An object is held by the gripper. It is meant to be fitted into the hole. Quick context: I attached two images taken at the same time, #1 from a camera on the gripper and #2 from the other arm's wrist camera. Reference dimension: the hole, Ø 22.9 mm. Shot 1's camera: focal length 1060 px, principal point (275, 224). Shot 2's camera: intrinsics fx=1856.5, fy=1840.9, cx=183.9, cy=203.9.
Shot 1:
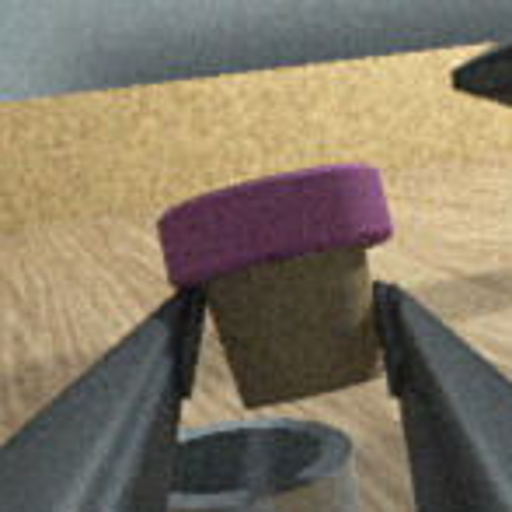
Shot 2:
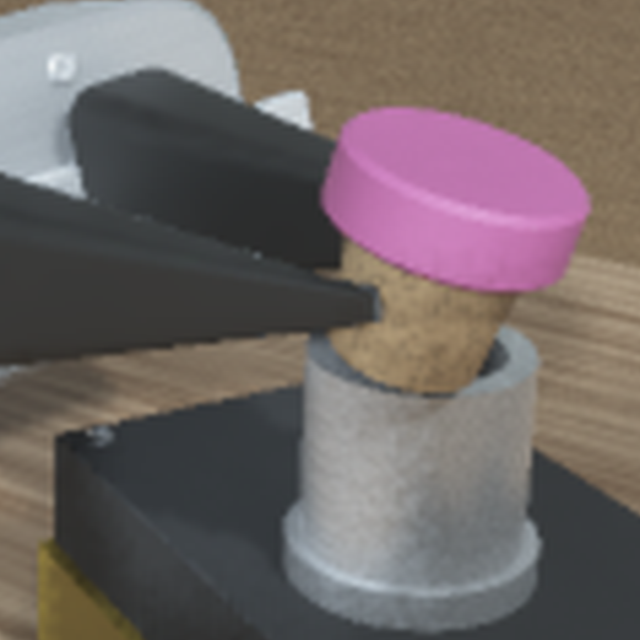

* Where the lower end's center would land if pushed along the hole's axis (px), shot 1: (317, 428)
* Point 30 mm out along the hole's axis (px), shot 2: (434, 132)
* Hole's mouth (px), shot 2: (421, 349)
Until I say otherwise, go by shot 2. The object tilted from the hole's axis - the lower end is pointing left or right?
Left
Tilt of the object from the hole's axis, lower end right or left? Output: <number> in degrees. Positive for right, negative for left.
-14
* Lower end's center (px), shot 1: (313, 392)
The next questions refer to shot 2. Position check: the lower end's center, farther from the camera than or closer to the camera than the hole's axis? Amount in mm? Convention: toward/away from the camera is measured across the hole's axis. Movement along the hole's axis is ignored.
13 mm closer
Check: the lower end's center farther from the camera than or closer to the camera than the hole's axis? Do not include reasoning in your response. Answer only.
Closer
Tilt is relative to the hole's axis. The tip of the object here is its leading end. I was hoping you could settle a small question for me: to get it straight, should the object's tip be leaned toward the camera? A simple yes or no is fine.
Yes
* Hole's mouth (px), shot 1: (232, 458)
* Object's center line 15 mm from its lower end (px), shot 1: (287, 280)
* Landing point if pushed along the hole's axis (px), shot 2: (400, 388)
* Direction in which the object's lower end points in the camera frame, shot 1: [0.23, 0.97, -0.10]
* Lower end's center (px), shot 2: (402, 352)
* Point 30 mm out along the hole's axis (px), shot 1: (200, 220)
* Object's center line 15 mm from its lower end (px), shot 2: (437, 248)
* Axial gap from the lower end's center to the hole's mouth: 5 mm
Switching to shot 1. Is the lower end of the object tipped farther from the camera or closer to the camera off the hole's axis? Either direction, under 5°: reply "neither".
Closer
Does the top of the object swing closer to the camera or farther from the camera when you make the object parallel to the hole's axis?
Closer
